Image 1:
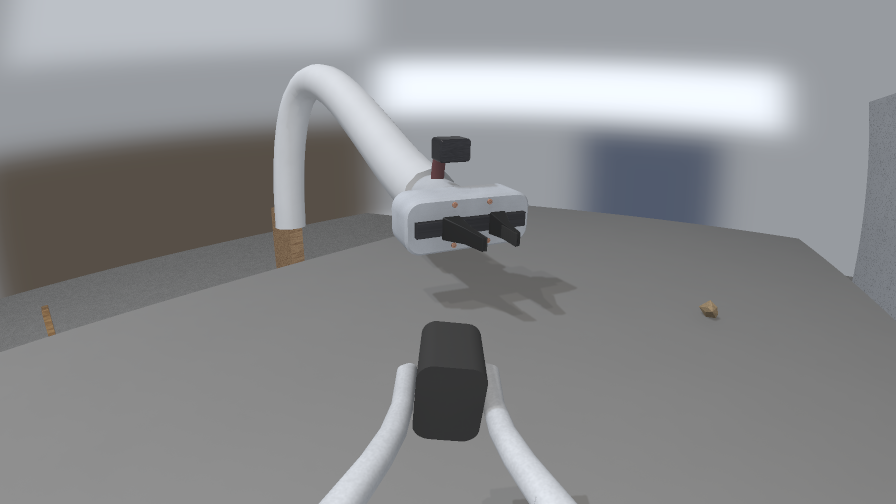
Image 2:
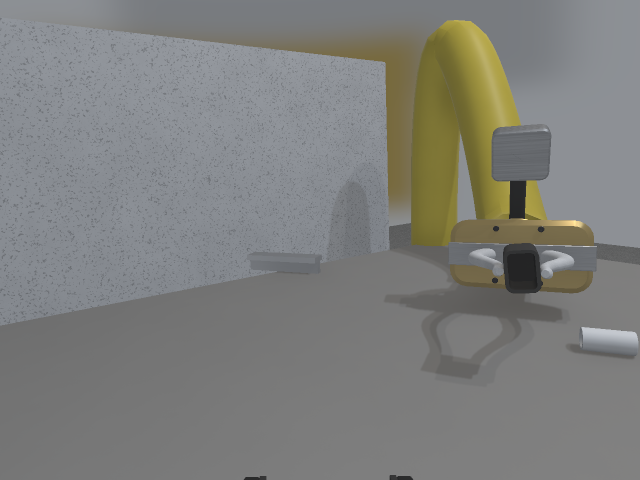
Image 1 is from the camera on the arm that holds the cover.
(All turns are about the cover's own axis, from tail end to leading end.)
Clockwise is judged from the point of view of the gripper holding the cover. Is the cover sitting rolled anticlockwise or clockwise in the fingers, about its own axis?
clockwise
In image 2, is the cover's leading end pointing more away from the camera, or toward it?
toward
